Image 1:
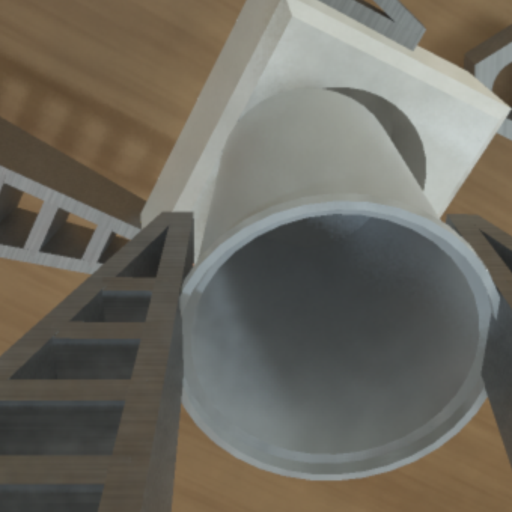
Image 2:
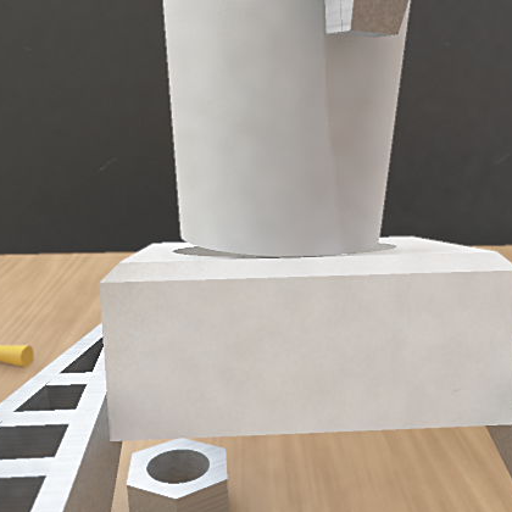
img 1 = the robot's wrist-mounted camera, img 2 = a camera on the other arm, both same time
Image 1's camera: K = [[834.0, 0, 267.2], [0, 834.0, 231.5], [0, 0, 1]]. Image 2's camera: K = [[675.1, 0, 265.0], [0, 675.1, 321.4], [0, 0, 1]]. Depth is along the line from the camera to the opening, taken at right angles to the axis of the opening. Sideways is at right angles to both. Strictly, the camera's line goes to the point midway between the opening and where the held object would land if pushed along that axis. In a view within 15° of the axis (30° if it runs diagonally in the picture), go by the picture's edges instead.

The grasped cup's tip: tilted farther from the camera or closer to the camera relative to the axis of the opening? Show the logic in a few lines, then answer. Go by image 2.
If it were straight, the grasped cup would be seen about 87° from end-on
It's seen about 80° from end-on
Its back end leans 87 - 80 = 7° closer to the camera, so its tip points farther from the camera
Answer: Farther
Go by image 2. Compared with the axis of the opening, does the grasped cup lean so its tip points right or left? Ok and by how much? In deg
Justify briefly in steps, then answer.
Tip at [279, 235]
30 mm back along its center line: [285, 23]
If it were straight, that would be at [275, 29]
The difference has a component of 9.6 px right
At about 6.98 px/mm, that's 9.6 / 6.98 = 1.4 mm
Its back end leans asin(1.4 / 30) = 3° that way, so its tip points left
Answer: Left, 3°
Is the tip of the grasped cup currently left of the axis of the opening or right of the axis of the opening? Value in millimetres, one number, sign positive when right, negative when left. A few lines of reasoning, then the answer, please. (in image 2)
Tip at [279, 235], opening at [284, 247]
Gap along the axis ≈ 2.3 mm
Pushed straight in, it lands at [280, 250]
Its miss has a component of 4.1 px left
Scale that way ≈ 6.3 px/mm
Offset = 4.1 / 6.3 = 0.7 mm
Answer: -0.7
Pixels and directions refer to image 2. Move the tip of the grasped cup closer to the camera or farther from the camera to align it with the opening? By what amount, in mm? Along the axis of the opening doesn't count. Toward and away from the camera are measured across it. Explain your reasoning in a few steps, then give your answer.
Image 2: tip at [279, 235], opening at [284, 247]
Image 1: tip at [306, 172], opening at [328, 184]
Let g be the gap along the axis, d the offset away from image 2's camera, and s the offset to the right in image 2
s ≈ -0.7 mm
In image 2 it looks 1.9 mm out along the axis: 1.0 g + 0.07 d = 1.9
In image 1 it looks -3.6 mm out along the axis: 0.48 g + 0.75 d + 0.45 s = -3.6
Solving: g = 2.3 mm, d = -5.9 mm
Answer: Farther, 5.9 mm
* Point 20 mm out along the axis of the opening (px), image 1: [357, 238]
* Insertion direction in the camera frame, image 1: [-0.16, -0.48, 0.86]
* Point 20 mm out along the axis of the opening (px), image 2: [281, 120]
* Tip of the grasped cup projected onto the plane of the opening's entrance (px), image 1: [304, 167]
